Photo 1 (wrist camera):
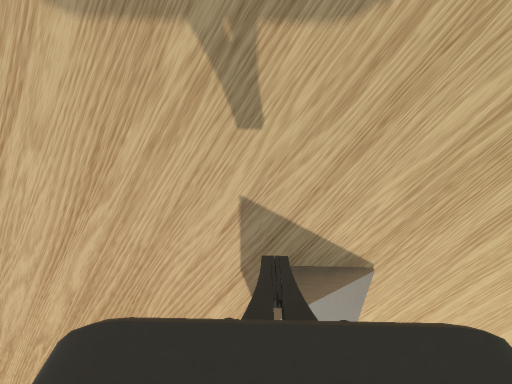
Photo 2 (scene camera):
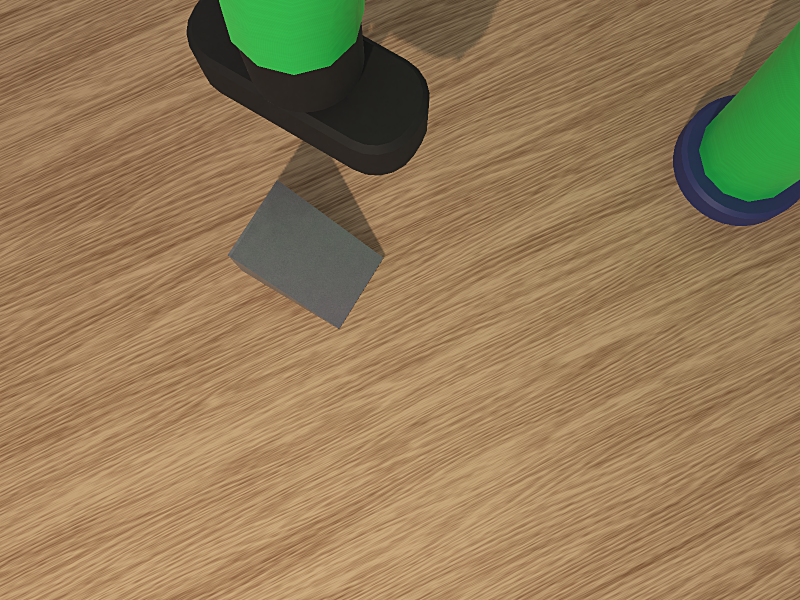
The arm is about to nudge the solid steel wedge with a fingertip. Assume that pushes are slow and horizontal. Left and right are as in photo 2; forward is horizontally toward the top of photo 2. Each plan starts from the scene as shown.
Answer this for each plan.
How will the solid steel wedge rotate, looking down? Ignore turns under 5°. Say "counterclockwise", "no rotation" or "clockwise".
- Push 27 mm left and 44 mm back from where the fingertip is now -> counterclockwise
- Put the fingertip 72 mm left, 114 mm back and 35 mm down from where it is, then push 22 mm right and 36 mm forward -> clockwise
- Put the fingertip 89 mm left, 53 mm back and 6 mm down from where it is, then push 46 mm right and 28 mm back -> counterclockwise
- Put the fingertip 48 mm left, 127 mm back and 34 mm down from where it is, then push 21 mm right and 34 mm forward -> no rotation
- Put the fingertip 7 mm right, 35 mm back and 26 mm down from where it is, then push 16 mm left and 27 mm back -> no rotation
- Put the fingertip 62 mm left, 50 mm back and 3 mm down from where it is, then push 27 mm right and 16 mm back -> no rotation
